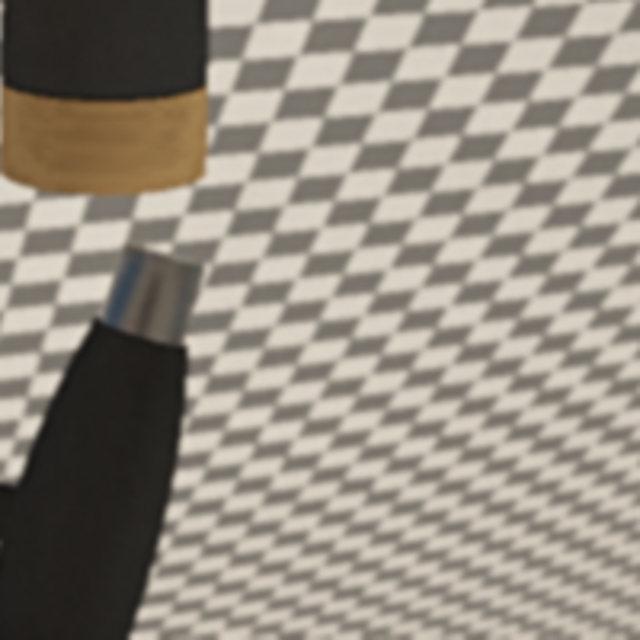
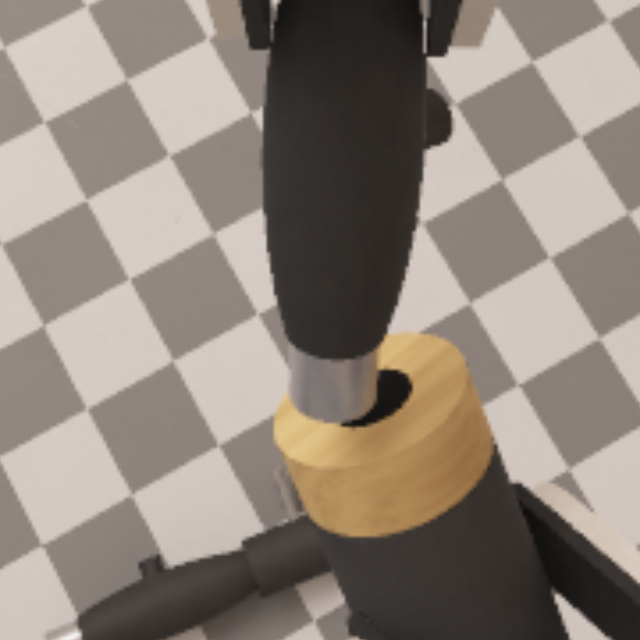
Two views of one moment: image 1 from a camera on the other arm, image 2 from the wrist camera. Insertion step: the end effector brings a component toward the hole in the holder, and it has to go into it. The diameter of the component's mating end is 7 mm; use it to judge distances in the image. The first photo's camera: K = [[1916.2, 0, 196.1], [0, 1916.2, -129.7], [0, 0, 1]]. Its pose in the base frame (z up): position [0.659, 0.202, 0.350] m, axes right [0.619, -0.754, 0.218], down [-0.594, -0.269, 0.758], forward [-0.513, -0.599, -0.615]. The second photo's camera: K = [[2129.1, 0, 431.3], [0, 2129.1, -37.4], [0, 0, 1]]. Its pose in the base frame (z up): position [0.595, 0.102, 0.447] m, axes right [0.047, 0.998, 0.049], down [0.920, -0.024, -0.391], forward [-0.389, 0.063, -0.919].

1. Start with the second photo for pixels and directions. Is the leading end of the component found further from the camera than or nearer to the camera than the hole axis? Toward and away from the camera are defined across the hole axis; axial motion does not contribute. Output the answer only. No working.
Nearer

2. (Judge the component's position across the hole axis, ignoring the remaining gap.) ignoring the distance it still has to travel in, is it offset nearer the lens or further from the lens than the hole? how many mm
nearer the lens, 6 mm

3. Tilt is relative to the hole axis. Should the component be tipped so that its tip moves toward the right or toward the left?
Its tip should move toward the right.

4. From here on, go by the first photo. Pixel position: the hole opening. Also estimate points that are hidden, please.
(103, 169)

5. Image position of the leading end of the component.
(164, 254)

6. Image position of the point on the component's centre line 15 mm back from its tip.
(109, 440)

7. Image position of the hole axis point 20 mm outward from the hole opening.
(100, 407)

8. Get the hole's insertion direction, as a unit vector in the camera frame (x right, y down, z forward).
[0.02, -1.00, -0.09]

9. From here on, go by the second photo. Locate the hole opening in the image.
(370, 397)

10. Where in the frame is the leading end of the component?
(332, 396)

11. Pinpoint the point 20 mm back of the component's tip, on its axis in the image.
(342, 179)

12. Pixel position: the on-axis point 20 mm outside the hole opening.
(290, 201)

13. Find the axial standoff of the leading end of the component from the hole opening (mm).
6 mm

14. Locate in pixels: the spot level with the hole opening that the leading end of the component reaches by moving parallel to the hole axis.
(355, 452)

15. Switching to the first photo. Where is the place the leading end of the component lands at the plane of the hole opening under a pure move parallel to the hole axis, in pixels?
(166, 183)

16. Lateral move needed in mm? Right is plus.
-5 mm

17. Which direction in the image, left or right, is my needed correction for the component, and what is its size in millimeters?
Left, 5 mm

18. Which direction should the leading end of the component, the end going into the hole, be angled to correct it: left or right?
left

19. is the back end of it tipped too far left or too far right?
left
